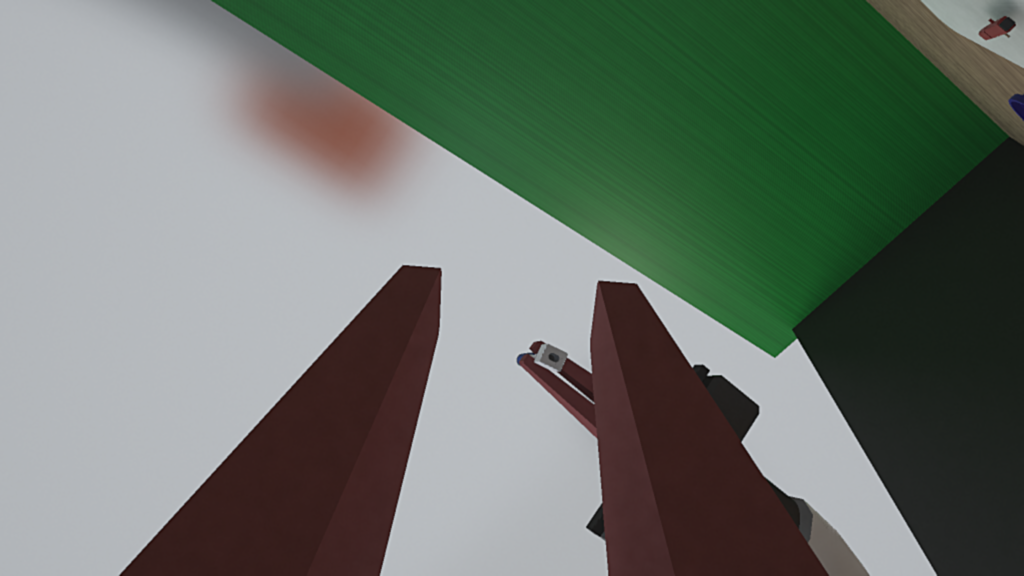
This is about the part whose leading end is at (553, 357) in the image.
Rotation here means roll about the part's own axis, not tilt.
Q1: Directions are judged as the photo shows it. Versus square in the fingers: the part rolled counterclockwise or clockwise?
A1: Counterclockwise
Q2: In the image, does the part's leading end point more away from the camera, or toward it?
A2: Toward
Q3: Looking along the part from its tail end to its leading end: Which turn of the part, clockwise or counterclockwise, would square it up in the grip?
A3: Counterclockwise
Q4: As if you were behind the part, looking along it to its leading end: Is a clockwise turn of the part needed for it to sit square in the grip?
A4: No
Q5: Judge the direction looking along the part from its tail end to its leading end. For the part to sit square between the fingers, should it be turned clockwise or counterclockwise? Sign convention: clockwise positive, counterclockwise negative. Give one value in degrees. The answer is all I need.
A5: -12
